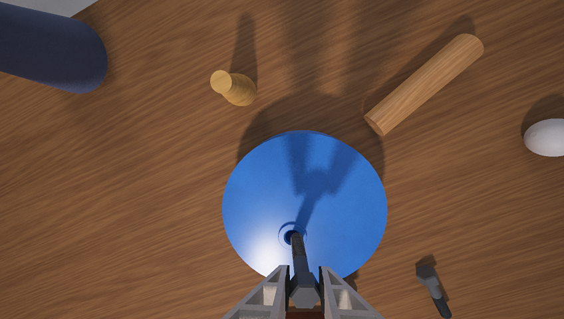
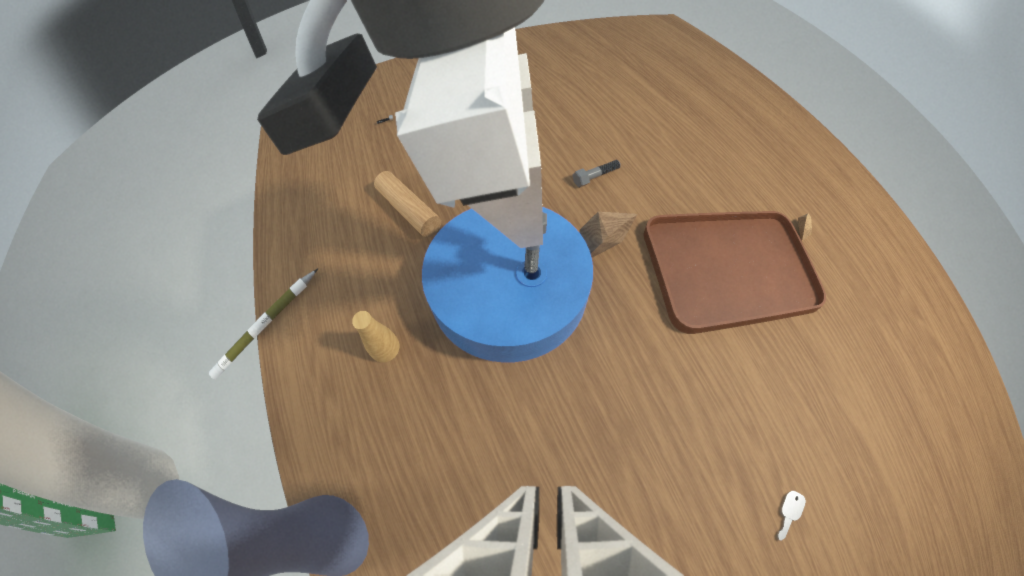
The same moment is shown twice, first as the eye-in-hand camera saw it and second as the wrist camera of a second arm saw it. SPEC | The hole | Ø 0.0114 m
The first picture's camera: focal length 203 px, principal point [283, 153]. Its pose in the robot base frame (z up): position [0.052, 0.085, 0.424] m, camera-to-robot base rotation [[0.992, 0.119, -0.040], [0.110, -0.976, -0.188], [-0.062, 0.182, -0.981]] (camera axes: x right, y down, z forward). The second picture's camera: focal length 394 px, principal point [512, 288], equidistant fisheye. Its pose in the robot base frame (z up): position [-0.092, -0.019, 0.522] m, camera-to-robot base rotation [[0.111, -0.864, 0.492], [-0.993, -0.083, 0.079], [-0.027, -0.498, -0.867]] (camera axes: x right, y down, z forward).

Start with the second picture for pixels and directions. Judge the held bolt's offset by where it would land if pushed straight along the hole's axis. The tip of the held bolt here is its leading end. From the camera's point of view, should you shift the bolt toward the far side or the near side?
The near side

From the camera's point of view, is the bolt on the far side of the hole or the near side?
The far side

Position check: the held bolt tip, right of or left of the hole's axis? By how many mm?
left, 0.4 mm

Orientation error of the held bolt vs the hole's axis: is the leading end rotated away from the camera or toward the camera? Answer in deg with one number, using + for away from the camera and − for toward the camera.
-5

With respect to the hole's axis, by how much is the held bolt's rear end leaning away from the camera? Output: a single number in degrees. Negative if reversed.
5
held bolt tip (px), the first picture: [296, 237]
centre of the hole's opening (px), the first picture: [292, 237]
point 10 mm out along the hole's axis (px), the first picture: [292, 245]
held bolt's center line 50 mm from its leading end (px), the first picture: [305, 294]
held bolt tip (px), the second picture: [531, 267]
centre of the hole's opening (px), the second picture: [531, 272]
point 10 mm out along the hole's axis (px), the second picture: [531, 264]
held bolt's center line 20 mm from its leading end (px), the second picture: [532, 250]
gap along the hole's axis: 0.6 mm
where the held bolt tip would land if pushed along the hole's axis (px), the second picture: [531, 268]
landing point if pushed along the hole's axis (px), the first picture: [296, 237]
